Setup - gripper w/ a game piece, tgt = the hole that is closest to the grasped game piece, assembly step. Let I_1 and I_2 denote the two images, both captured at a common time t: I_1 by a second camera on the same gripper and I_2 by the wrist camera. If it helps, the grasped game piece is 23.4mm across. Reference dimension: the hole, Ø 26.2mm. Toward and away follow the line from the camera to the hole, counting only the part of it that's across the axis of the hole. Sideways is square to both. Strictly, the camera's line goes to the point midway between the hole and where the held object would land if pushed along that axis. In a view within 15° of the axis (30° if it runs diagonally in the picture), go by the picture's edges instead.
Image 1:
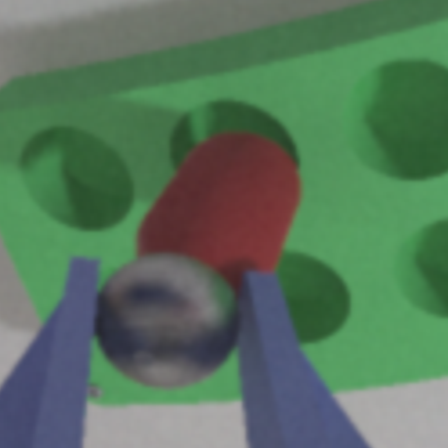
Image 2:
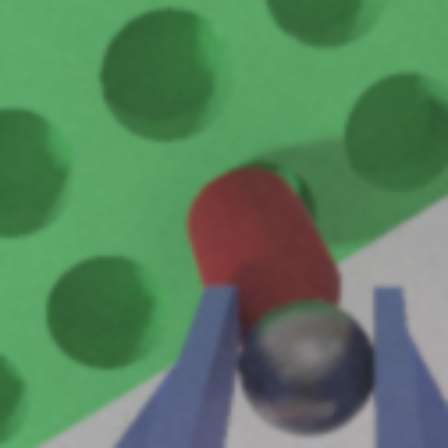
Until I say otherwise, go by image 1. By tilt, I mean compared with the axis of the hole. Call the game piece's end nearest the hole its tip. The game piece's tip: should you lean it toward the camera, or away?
toward

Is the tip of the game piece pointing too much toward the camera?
No

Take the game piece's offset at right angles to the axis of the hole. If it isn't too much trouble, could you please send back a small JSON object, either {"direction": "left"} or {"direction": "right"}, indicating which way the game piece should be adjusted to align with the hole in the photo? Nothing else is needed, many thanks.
{"direction": "left"}

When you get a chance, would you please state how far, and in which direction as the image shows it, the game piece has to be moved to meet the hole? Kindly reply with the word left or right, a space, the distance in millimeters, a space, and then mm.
left 3.9 mm

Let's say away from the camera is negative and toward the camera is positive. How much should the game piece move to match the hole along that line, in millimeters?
+1.7 mm

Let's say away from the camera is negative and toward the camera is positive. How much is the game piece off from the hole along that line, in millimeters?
-1.7 mm
